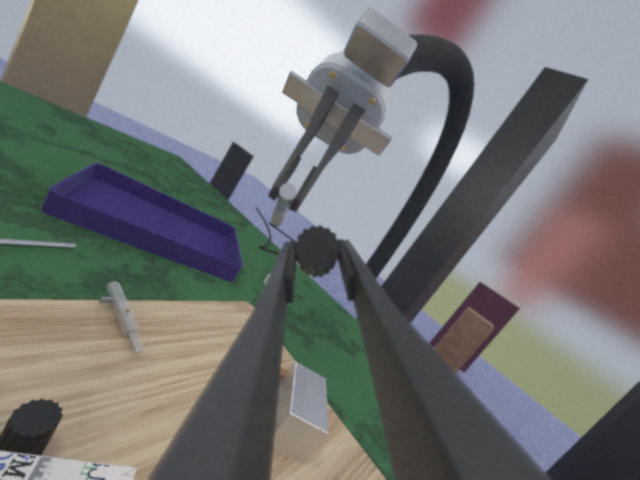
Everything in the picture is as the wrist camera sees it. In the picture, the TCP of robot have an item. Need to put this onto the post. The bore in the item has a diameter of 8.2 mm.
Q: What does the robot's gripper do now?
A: Swing the item's rear end 10° to the right and 12° toward the bottom of the picture, pivoting on its leading end. Shift the item 12 mm to the left and 31 mm toward the top of the picture. Then slide it straight on.

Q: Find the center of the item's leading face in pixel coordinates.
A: [316, 258]

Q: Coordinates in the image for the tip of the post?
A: [288, 191]

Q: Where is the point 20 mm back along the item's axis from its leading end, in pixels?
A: [317, 247]

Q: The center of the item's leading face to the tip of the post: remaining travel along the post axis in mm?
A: Unclear from nearly end-on: roughly 0 to 14 mm. A look from the side would help.

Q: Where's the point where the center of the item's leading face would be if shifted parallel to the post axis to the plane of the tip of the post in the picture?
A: [314, 258]
